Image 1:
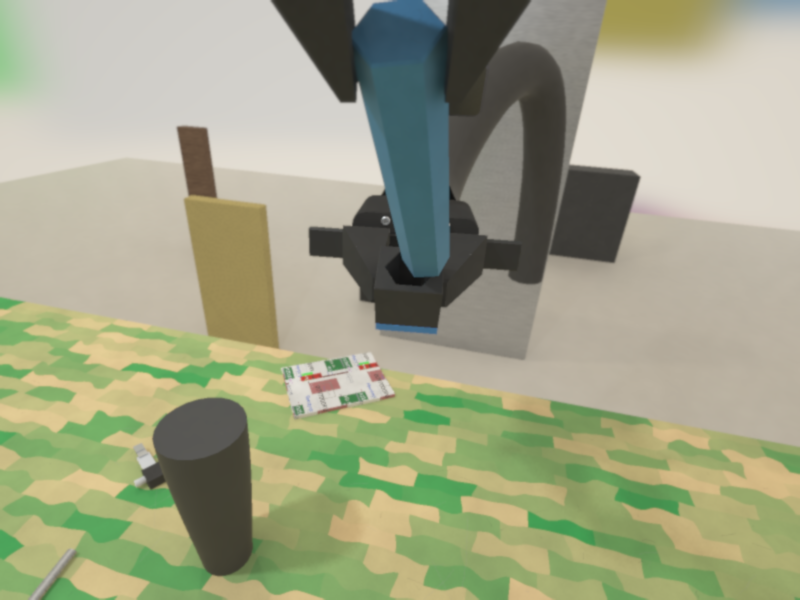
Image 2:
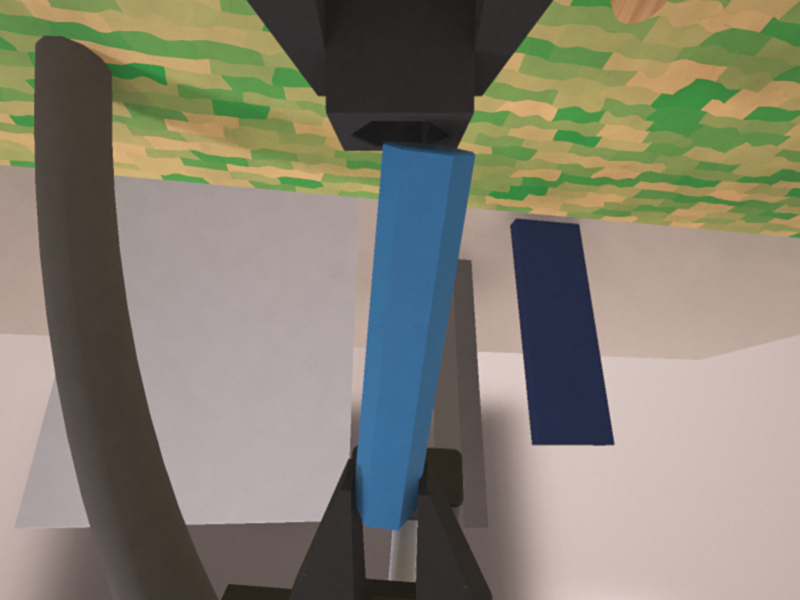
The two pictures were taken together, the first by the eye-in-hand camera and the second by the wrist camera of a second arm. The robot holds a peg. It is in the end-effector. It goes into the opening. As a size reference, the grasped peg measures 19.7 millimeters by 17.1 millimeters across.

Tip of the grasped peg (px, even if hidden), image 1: [425, 258]
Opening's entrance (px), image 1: [410, 268]
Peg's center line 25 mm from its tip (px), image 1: [422, 229]
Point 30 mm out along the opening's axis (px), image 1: [413, 213]
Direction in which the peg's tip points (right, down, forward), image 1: [0.11, 0.33, 0.94]
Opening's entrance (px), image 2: [399, 135]
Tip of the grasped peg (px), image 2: [429, 146]
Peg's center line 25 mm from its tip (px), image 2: [415, 259]
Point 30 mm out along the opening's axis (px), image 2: [399, 273]
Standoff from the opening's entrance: 3.3 mm
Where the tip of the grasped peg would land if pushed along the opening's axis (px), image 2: [429, 130]
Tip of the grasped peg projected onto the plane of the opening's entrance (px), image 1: [425, 263]
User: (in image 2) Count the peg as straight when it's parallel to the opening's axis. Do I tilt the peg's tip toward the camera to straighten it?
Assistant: No.
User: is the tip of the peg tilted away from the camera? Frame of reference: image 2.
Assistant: no
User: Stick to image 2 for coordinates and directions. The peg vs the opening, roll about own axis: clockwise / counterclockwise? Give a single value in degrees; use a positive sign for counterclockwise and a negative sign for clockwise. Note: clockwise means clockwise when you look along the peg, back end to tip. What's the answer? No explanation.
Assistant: 4
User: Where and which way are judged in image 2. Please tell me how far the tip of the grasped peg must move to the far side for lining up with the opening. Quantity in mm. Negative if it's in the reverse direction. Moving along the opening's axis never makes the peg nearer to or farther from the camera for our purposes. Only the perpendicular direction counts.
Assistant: 3.2
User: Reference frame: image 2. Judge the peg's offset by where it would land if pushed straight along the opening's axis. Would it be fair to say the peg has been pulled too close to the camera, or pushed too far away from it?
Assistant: pulled
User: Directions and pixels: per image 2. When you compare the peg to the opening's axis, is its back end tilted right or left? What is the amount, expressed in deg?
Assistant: Left, 7 degrees
